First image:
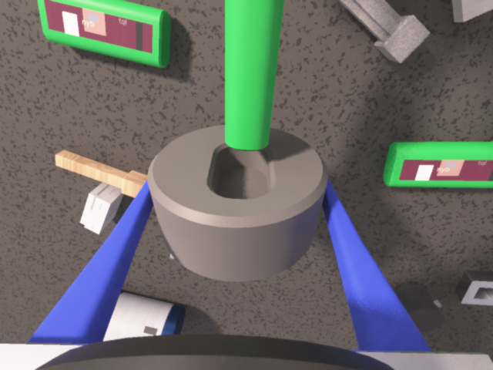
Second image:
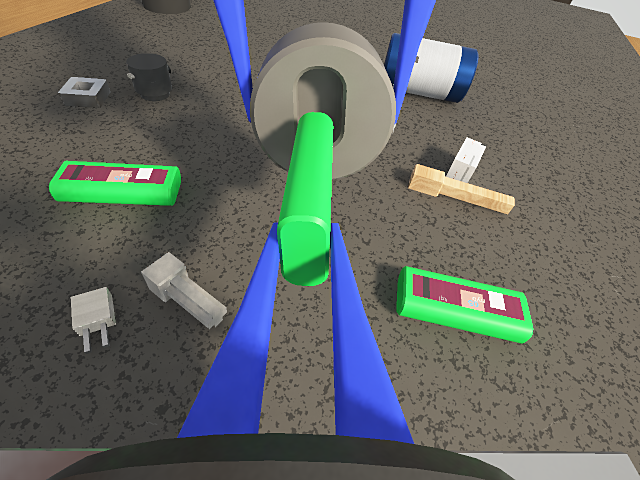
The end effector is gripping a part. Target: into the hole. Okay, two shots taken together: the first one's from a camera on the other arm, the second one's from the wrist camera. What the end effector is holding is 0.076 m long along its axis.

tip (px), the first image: [247, 132]
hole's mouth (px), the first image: [242, 165]
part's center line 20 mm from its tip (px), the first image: [249, 82]
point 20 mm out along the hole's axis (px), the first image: [241, 116]
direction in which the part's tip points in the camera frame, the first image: [-0.05, 0.79, 0.61]
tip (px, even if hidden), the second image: [315, 143]
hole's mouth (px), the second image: [319, 111]
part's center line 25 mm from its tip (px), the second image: [312, 171]
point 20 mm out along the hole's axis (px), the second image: [319, 130]
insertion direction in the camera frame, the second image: [0.00, -0.68, 0.73]
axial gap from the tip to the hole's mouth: 7.7 mm
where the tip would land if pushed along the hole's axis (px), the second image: [315, 136]
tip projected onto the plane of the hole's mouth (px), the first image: [246, 149]

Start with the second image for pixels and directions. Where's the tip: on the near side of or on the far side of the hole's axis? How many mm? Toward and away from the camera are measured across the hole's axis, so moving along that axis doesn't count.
12.5 mm to the far side

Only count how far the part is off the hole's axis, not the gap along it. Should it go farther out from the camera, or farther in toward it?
Farther in toward the camera, 12.5 mm.

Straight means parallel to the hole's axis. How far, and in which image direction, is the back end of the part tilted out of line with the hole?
2° to the left

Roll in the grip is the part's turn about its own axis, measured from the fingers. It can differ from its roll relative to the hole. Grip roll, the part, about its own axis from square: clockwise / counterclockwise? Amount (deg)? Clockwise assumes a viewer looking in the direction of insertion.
0°

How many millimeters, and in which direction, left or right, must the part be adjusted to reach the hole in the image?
1.6 mm, right
